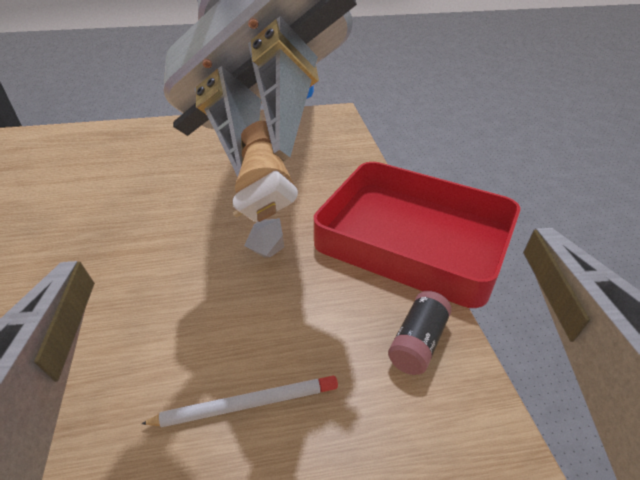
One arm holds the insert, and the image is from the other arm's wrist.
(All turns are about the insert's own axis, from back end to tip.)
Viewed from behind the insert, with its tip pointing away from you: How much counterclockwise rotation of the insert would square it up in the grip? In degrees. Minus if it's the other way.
-4

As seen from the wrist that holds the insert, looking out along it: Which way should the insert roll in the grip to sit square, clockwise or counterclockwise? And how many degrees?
clockwise, 4°
